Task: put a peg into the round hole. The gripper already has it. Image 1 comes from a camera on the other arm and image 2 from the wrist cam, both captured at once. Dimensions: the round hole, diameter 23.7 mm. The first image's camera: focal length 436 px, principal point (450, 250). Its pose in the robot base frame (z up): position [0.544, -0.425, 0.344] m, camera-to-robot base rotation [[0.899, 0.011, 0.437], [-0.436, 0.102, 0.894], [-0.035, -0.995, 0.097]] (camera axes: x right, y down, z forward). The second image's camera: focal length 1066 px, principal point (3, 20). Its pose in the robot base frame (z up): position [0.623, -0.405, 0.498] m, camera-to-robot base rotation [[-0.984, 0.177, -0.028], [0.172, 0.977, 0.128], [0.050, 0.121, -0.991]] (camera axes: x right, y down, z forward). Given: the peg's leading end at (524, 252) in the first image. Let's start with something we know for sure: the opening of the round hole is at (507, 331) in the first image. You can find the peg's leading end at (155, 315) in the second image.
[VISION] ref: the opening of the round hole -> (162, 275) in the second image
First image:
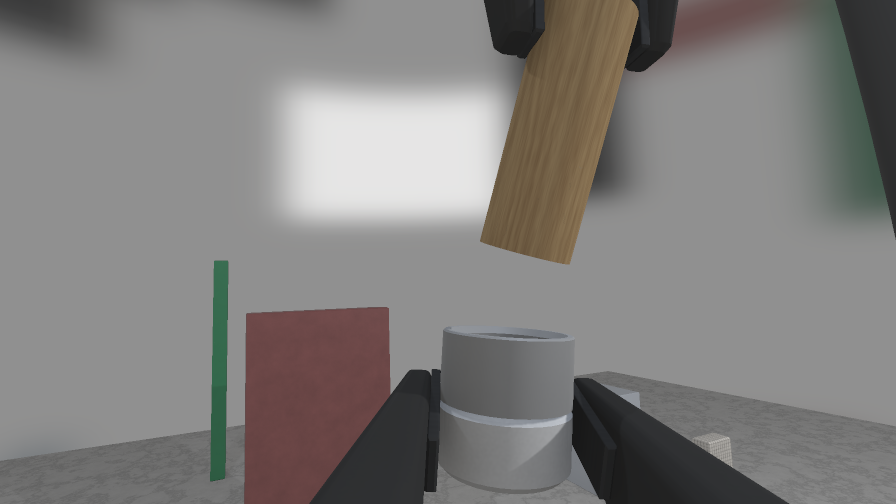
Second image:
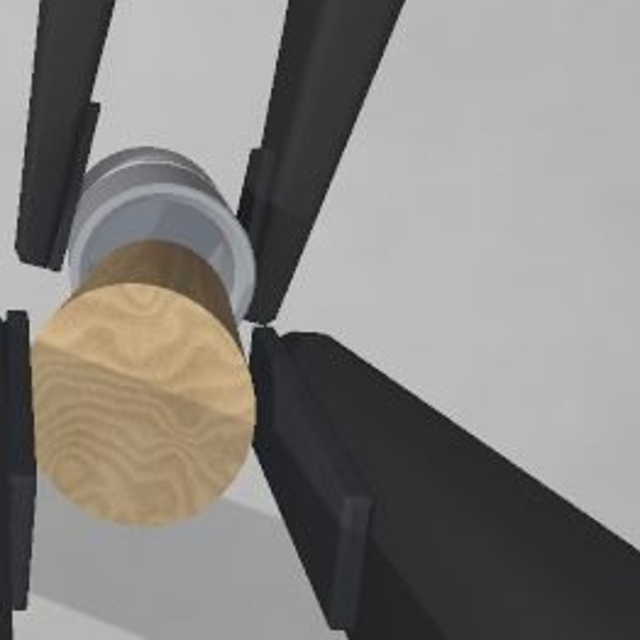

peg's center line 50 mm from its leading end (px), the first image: (581, 39)
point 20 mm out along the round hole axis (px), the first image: (511, 245)
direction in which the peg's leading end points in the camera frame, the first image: [-0.24, 0.97, 0.08]
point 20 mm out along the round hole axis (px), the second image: (178, 321)
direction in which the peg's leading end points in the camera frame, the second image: [0.17, 0.13, 0.98]
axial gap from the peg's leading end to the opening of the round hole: 19 mm
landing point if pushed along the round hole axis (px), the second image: (143, 273)
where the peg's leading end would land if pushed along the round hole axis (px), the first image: (520, 332)

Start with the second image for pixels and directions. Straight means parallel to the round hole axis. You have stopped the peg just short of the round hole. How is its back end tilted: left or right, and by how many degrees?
Left, 4°

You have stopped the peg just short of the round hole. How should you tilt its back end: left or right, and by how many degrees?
Right, 4°

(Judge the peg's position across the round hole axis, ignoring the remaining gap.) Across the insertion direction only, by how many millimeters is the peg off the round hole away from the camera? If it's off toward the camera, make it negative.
-1 mm

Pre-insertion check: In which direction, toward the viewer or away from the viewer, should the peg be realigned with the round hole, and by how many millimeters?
Away from the viewer, 1 mm

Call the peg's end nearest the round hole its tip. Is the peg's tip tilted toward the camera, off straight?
No.

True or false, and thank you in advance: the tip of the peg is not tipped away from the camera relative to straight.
False

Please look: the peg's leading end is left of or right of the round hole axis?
left

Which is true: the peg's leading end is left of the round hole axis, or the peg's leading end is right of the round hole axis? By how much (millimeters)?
left, 3 mm
